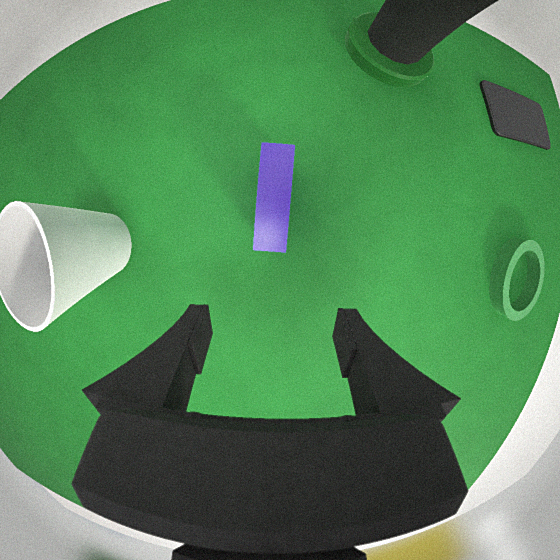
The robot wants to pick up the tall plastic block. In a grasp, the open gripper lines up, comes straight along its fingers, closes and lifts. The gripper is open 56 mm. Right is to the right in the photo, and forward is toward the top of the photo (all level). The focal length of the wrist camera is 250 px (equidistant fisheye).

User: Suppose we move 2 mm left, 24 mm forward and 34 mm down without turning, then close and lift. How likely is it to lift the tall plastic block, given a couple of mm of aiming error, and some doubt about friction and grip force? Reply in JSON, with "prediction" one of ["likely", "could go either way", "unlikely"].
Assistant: {"prediction": "unlikely"}
